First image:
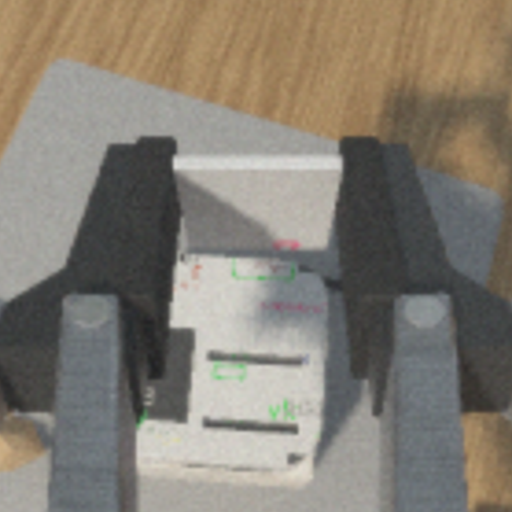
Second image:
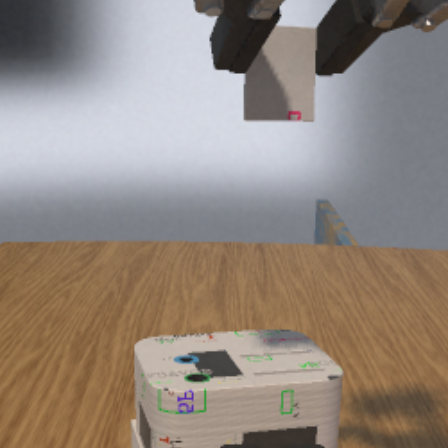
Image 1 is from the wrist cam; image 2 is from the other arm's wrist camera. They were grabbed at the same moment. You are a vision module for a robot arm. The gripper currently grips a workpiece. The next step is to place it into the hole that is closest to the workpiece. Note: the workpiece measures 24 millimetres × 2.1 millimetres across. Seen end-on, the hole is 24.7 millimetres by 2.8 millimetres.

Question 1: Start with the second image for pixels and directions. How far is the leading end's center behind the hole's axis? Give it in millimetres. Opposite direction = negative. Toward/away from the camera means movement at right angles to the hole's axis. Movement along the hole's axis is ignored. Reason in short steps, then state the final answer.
Leading end at [279, 120], hole at [274, 353]
Gap along the axis ≈ 80.1 mm
Pushed straight in, it lands at [270, 349]
Its miss has a component of 4.1 px away from the viewer
Scale that way ≈ 0.92 px/mm
Offset = 4.1 / 0.92 = 4.5 mm
Answer: 4.5
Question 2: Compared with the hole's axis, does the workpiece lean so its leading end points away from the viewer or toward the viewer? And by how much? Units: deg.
2 deg toward
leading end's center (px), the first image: [257, 242]
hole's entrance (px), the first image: [255, 358]
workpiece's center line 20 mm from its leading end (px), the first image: [257, 196]
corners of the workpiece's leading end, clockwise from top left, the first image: [189, 237], [325, 237], [326, 248], [189, 248]
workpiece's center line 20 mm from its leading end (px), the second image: [280, 61]
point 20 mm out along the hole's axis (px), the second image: [276, 298]
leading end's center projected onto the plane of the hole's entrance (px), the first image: [256, 341]
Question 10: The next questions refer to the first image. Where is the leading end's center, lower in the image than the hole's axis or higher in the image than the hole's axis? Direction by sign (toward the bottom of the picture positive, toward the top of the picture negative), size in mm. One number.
-4.6
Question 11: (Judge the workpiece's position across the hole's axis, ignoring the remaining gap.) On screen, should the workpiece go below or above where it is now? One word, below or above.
below
